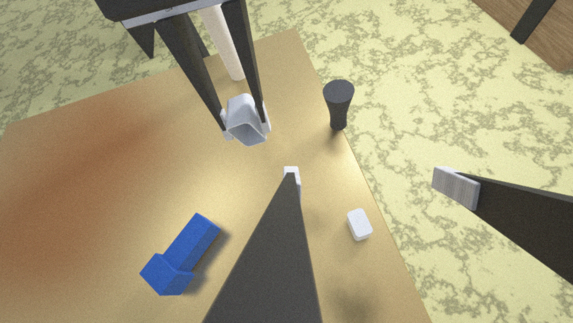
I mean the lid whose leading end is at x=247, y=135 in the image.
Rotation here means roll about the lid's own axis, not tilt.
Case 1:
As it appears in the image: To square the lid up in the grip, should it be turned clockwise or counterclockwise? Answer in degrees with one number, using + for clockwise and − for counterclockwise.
13.6
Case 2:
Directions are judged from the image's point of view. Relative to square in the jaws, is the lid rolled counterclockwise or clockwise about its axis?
Counterclockwise
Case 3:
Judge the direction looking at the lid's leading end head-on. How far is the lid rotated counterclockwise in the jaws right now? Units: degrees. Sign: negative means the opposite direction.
13.6
